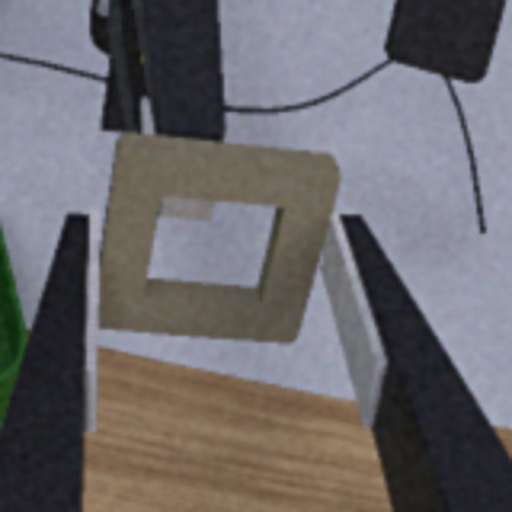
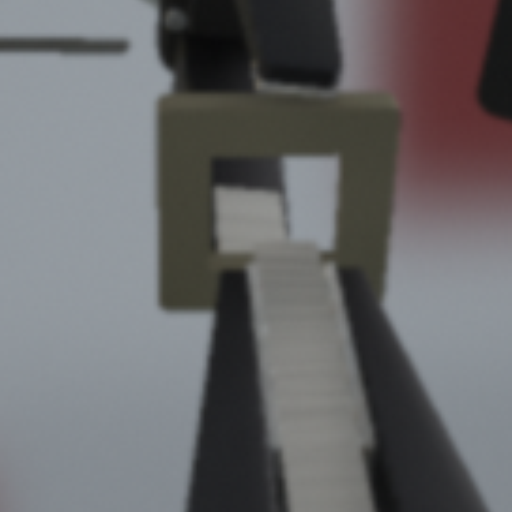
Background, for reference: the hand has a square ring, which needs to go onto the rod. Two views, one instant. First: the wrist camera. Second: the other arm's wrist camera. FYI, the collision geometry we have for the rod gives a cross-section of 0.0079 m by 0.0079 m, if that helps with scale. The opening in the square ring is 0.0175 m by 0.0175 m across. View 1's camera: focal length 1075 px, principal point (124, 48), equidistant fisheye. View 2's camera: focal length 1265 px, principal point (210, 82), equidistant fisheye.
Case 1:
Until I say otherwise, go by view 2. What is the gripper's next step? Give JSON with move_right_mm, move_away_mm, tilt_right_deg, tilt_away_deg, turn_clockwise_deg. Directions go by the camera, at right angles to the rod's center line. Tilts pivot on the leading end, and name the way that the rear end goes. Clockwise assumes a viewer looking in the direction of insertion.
{"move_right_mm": -0.1, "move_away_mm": 2.5, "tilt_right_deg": 0, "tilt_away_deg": 0, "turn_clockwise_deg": 0}

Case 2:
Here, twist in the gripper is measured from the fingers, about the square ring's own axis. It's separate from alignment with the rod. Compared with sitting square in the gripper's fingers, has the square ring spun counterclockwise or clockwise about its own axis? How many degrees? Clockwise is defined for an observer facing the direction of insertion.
6° clockwise

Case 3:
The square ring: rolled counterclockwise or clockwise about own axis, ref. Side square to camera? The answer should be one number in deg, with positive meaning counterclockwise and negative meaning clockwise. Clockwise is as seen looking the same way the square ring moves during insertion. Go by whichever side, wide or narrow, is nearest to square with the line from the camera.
+11
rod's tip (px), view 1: (189, 197)
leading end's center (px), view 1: (210, 235)
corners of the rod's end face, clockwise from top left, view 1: (168, 173), (219, 178), (210, 221), (160, 216)
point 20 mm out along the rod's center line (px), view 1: (199, 273)
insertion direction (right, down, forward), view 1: [-0.01, -0.41, 0.91]
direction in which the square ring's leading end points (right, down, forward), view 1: [-0.02, -0.41, 0.91]
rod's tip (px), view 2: (284, 268)
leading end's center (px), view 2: (276, 214)
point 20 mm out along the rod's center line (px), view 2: (271, 192)
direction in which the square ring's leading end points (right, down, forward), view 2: [0.04, 0.41, -0.91]
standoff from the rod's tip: 9 mm
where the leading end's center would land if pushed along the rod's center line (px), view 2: (282, 251)
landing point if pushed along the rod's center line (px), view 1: (205, 200)

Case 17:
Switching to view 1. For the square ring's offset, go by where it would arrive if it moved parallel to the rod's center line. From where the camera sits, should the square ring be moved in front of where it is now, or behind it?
in front

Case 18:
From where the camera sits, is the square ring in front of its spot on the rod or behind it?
behind
